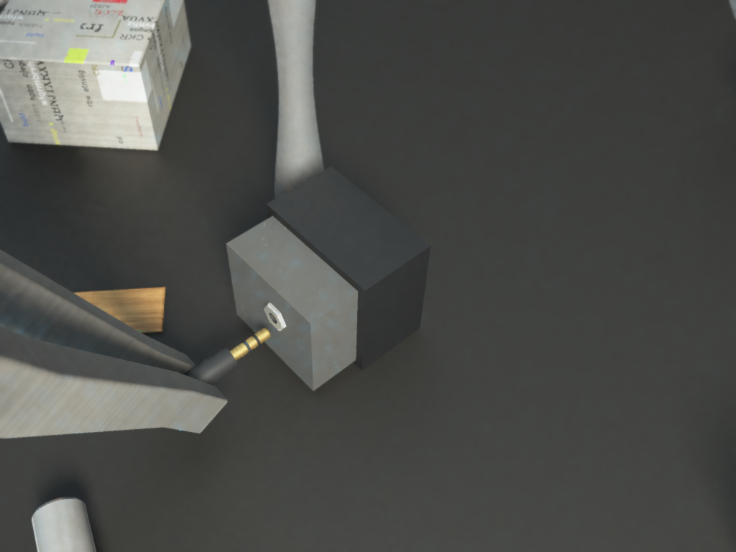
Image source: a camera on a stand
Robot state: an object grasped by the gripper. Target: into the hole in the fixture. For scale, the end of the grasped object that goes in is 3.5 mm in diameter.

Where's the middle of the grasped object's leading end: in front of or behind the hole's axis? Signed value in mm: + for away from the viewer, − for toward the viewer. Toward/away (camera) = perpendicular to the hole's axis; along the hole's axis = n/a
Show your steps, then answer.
Tip at (268, 331), hole at (273, 318)
Gap along the axis ≈ 1.2 mm
Pushed straight in, it lands at (271, 329)
Its miss has a component of 7.8 px away from the viewer
Scale that way ≈ 1.12 px/mm
Offset = 7.8 / 1.12 = 7.0 mm
Answer: 7.0
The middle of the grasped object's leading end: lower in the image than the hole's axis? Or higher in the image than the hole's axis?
lower
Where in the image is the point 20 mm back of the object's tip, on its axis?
(213, 369)
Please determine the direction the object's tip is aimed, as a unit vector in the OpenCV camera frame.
[0.74, -0.51, 0.44]
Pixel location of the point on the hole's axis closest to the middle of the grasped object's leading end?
(269, 320)
